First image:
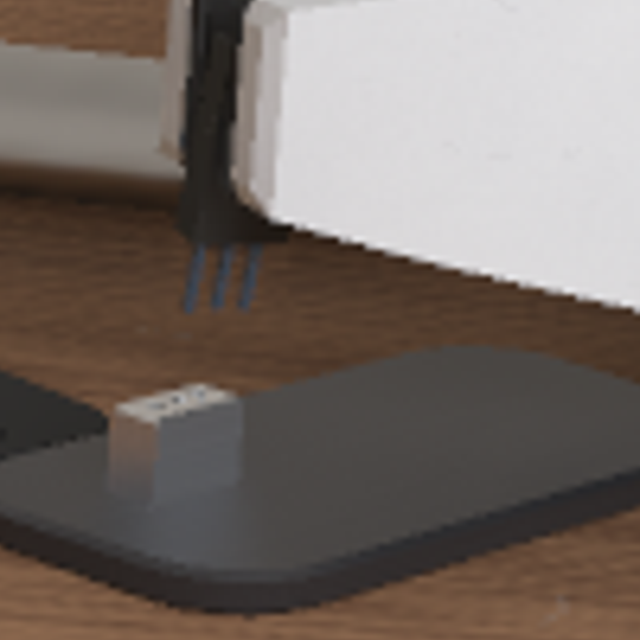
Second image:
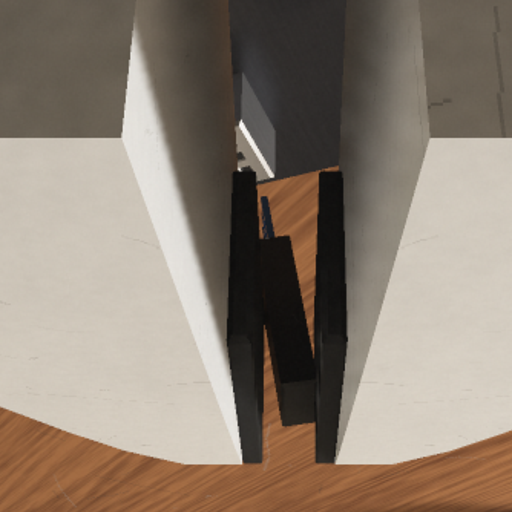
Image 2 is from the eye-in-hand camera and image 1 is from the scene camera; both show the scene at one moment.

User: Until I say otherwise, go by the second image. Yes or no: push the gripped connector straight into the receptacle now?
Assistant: No. Swing the gripped connector's tail end 8.8° left and 3.4° to the far side, pivoting on its tip. Roll it 20.2° counterclockwise, as seen from its tail end. Move the gripped connector 3 mm left and 1 mm to the far side. Then slide it straight in.
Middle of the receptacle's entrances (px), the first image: [178, 401]
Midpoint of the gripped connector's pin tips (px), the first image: [215, 309]
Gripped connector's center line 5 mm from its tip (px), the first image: [226, 254]
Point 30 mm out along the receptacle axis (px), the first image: [206, 48]
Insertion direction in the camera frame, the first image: [-0.11, 0.97, 0.20]
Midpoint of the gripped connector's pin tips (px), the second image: [264, 214]
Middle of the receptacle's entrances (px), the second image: [237, 157]
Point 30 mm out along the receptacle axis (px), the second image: [229, 391]
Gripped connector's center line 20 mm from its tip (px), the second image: [292, 369]
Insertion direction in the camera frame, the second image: [0.00, -0.90, 0.44]
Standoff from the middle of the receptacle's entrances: 9 mm
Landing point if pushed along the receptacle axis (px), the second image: [265, 151]
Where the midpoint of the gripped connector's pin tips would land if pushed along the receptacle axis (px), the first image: [207, 411]
